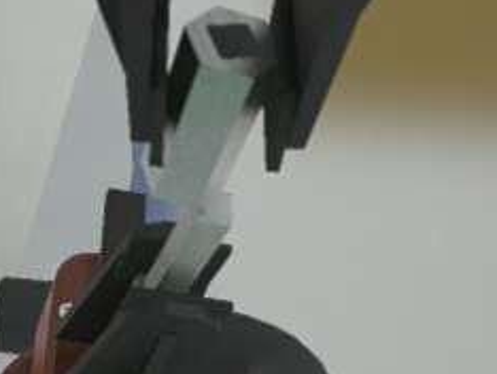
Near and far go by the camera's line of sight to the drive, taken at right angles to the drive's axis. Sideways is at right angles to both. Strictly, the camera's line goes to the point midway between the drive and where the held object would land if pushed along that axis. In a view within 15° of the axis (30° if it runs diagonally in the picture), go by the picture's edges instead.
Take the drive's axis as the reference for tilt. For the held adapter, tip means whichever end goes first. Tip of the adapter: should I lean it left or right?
Left.

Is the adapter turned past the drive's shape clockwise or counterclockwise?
counterclockwise

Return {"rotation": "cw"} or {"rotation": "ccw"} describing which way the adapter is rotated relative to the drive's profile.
{"rotation": "ccw"}

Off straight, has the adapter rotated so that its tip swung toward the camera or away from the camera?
Toward the camera

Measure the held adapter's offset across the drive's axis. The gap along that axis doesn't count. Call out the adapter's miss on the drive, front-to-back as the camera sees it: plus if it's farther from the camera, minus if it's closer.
+1 mm

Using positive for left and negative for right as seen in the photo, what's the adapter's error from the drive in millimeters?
+7 mm

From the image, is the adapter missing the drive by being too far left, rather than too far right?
Yes

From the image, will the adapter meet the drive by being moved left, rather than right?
No
